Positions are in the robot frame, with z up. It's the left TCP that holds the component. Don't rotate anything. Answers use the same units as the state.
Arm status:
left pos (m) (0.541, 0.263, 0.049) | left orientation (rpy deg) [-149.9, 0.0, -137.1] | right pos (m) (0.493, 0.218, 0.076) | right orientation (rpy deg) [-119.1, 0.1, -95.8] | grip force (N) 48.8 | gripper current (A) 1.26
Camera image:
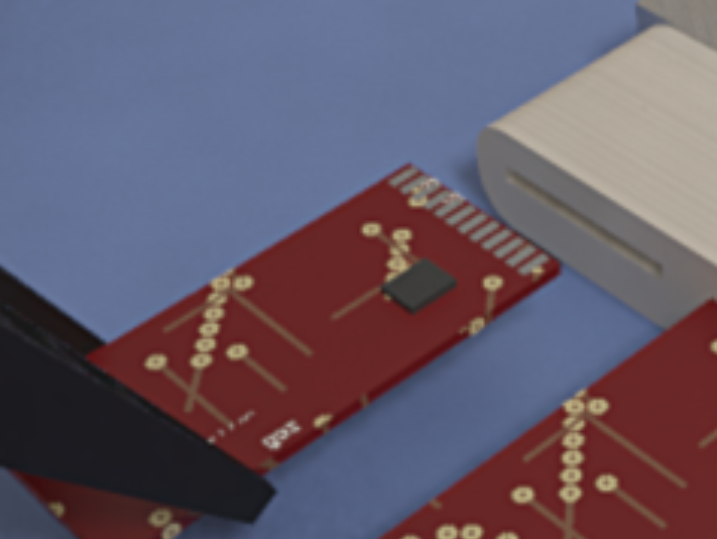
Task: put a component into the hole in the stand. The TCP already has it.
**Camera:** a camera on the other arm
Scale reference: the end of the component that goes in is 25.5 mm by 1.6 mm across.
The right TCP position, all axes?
(0.493, 0.218, 0.076)
